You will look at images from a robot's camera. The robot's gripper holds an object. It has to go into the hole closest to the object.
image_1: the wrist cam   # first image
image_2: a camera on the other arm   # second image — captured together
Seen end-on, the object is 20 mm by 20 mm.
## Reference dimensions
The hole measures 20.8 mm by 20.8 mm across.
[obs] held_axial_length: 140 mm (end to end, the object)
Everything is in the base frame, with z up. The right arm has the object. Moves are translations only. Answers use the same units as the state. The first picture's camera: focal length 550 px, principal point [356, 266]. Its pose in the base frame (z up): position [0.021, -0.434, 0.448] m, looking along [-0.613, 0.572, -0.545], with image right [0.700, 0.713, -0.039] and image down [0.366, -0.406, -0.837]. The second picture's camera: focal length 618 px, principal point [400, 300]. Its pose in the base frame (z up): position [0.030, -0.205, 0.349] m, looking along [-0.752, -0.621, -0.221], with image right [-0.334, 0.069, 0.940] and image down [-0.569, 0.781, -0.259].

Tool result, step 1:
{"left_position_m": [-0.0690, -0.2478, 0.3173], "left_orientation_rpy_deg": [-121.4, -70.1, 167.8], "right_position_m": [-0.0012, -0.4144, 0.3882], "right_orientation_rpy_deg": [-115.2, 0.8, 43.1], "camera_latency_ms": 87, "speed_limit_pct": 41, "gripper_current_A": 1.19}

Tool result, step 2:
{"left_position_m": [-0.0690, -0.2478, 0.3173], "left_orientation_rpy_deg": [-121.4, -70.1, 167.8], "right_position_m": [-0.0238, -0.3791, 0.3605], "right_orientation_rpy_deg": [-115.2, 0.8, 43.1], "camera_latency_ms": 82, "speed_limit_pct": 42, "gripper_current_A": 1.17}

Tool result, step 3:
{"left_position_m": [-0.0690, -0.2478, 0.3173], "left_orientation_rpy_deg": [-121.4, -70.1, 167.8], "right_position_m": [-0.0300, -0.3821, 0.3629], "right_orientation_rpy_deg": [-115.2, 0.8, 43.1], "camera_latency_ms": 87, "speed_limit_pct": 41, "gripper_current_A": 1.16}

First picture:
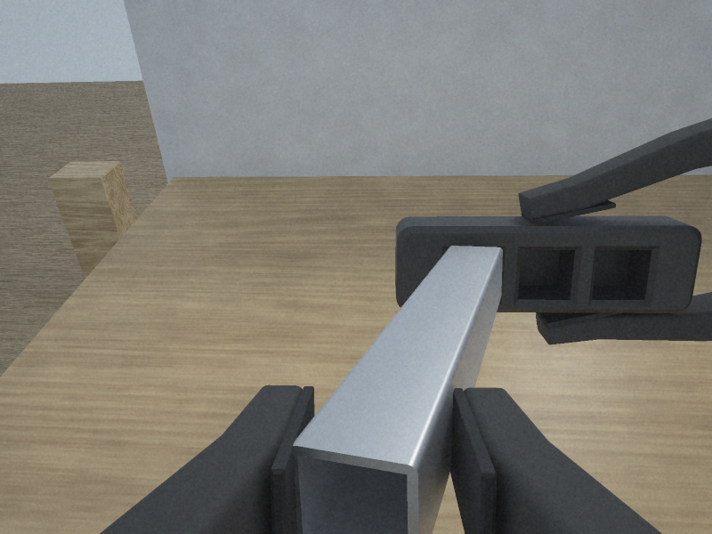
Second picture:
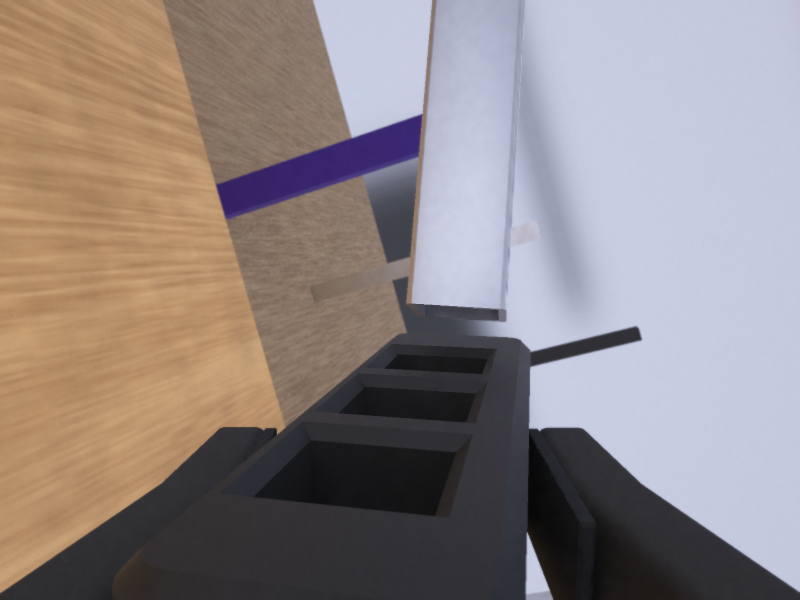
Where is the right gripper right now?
[-0.0300, -0.3821, 0.3629]

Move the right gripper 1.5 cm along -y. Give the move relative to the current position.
[0.0000, -0.0150, 0.0000]
